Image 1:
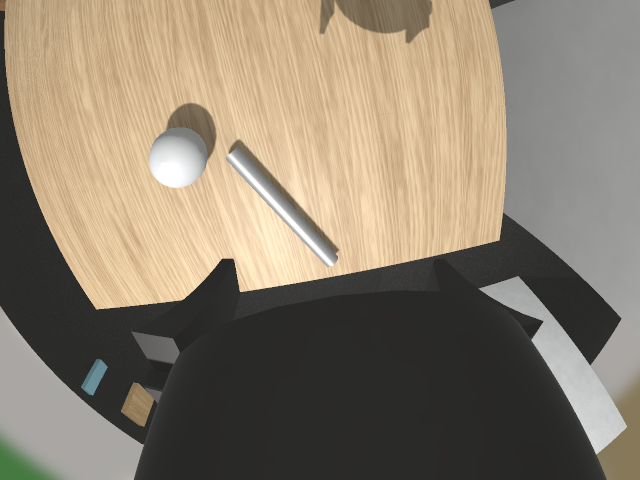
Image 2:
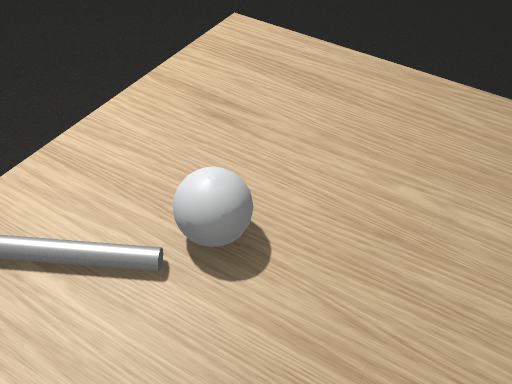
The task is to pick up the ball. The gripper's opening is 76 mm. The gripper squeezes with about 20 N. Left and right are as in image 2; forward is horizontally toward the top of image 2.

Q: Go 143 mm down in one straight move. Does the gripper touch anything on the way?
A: No.
